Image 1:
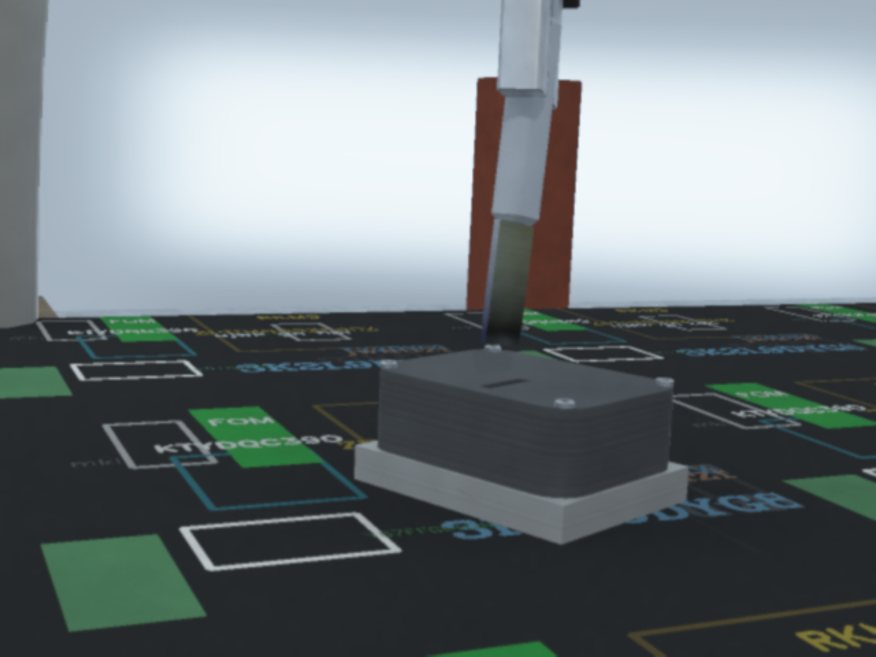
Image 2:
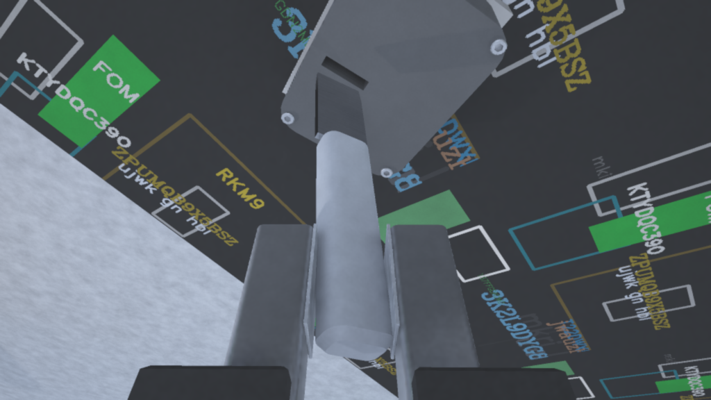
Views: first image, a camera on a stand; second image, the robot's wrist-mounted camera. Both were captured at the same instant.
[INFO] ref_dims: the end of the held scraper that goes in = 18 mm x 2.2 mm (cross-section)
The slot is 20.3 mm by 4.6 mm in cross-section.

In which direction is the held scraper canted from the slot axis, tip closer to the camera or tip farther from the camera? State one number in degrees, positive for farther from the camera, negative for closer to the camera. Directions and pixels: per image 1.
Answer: -9
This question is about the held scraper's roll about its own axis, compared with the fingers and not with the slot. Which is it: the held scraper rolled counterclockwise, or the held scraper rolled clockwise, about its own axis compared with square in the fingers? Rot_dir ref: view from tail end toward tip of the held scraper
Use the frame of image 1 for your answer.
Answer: Clockwise
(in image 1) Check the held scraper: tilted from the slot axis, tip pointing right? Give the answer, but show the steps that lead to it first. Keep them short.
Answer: Tip at [499, 344]
50 mm back along its center line: [518, 188]
If it were straight, that would be at [508, 186]
The difference has a component of 10.6 px right
At about 3.19 px/mm, that's 10.6 / 3.19 = 3.3 mm
Its tail end leans asin(3.3 / 50) = 4° that way, so its tip points left
Answer: No
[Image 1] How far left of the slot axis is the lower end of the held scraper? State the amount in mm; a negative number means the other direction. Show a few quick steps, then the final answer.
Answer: Tip at [499, 344], slot at [504, 383]
Gap along the axis ≈ 12.6 mm
Pushed straight in, it lands at [497, 383]
Its miss has a component of 6.9 px left
Scale that way ≈ 3.14 px/mm
Offset = 6.9 / 3.14 = 2.2 mm
Answer: 2.2
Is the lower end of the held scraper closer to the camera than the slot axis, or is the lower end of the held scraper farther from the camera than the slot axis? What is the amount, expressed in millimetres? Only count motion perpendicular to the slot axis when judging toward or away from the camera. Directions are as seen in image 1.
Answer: Closer, 0.9 mm
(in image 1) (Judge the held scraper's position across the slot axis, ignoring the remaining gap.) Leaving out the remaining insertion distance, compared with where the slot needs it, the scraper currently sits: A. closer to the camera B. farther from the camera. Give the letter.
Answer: A
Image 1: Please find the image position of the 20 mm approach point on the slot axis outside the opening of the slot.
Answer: [508, 321]
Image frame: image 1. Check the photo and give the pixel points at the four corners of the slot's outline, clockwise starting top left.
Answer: [478, 386], [519, 378], [530, 380], [489, 388]
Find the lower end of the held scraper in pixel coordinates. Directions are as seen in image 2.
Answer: [338, 83]
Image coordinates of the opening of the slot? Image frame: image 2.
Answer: [345, 73]
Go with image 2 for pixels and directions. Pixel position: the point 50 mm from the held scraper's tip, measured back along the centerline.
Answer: [343, 168]
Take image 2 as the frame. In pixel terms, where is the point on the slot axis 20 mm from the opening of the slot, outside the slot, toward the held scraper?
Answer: [338, 97]
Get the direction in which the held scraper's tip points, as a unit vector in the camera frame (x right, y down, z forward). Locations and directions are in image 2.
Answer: [-0.05, -0.72, 0.69]
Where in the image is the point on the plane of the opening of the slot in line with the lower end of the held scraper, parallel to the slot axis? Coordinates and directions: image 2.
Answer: [342, 68]
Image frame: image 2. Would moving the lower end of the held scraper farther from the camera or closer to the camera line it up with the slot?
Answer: Farther
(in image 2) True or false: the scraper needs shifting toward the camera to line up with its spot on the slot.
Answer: False
